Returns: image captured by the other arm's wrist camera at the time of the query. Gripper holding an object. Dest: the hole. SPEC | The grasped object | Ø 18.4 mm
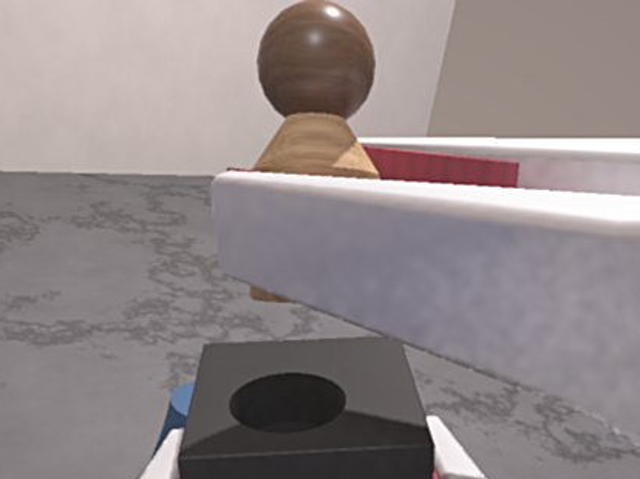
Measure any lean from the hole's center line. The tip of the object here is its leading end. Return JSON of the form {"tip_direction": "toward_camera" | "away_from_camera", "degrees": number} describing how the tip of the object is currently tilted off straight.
{"tip_direction": "toward_camera", "degrees": 19.9}

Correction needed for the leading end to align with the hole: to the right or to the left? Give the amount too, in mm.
Left, 4.6 mm

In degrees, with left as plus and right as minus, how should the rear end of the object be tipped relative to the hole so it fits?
+3.4°

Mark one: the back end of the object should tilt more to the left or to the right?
left

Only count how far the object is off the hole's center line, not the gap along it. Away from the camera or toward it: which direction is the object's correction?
Away from the camera.

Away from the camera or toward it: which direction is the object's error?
Toward the camera.
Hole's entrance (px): [287, 400]
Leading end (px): [313, 300]
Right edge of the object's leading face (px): [372, 301]
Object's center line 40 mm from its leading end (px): [317, 10]
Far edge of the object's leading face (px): [310, 297]
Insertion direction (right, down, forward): [0.01, 0.88, 0.48]
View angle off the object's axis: 87.2°
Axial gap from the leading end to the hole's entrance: 18.6 mm
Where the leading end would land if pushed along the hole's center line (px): [317, 408]
